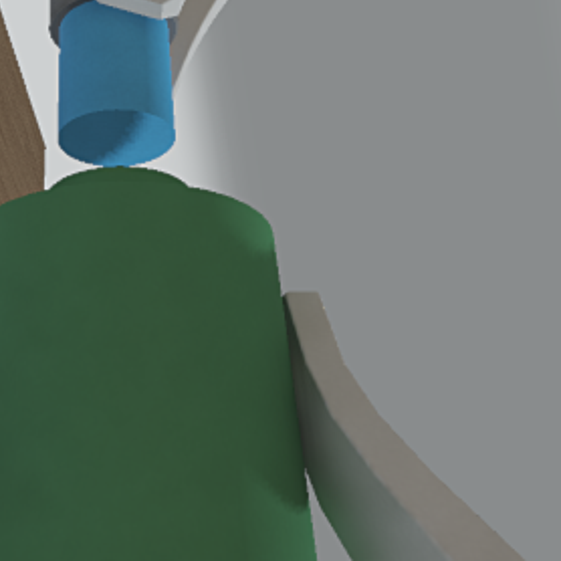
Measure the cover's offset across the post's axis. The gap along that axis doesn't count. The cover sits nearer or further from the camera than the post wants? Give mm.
Further, 3 mm.
